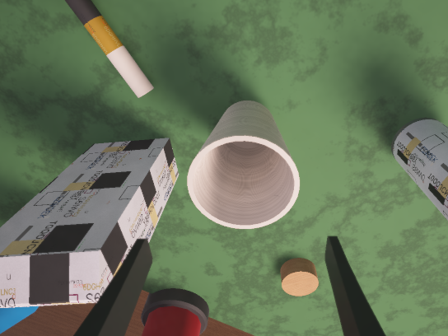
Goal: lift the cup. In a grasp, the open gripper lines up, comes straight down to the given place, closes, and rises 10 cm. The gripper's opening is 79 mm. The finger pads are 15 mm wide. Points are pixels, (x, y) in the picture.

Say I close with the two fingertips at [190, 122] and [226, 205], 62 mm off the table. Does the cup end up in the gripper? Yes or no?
No
